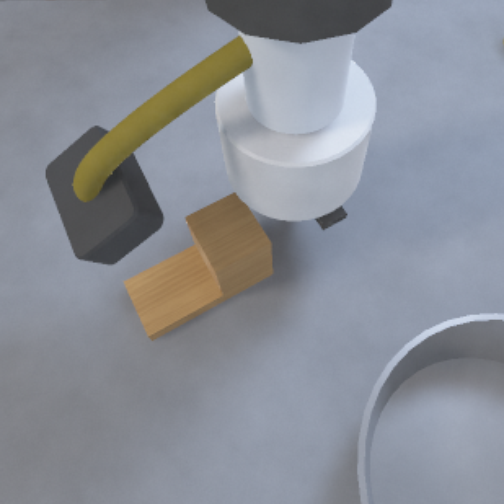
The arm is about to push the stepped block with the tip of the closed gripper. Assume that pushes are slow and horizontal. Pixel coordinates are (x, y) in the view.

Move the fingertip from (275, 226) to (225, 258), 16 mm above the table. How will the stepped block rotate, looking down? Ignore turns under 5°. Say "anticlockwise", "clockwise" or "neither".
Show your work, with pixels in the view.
In the view, it goes mostly left.
The center of mass is at (217, 257). Projected to the push's height, it's at (218, 261).
The push's line passes through the center of mass.
Pushing left, through the center of mass, slides it with almost no turn.
Answer: neither
